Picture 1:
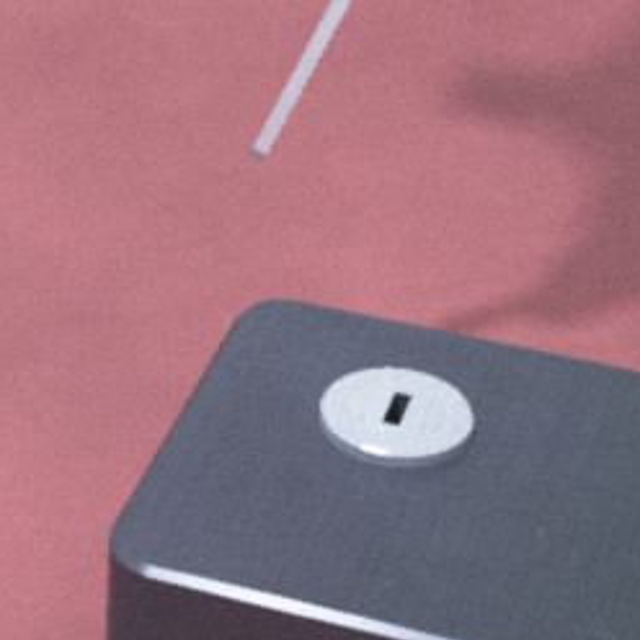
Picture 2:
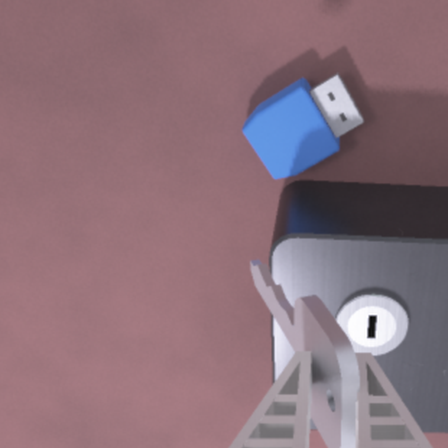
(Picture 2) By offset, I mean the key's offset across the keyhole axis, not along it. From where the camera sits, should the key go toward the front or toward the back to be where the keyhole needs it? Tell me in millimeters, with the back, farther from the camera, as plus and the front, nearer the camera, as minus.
+27 mm

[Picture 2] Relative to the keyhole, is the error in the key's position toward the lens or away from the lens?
Toward the lens

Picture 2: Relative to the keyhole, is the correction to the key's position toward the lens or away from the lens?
Away from the lens

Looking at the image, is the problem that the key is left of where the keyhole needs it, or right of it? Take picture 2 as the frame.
It's left of it.

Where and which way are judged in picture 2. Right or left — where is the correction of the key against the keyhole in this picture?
Right

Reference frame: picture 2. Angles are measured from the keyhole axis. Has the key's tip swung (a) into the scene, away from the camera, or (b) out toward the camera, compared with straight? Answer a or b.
a

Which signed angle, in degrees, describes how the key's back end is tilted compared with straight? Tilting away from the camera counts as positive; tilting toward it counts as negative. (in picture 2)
-2°

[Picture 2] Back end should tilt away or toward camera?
away

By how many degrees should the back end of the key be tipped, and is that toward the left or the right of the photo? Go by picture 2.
22°, toward the left.
